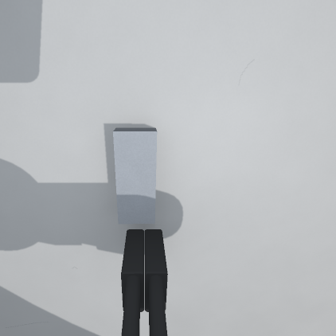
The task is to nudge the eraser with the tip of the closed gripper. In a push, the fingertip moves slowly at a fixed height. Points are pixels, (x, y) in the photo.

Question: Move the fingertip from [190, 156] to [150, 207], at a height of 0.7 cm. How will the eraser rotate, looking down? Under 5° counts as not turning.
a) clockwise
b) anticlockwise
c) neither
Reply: a

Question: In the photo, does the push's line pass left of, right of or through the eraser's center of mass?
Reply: Right of it

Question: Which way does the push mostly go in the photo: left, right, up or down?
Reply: down
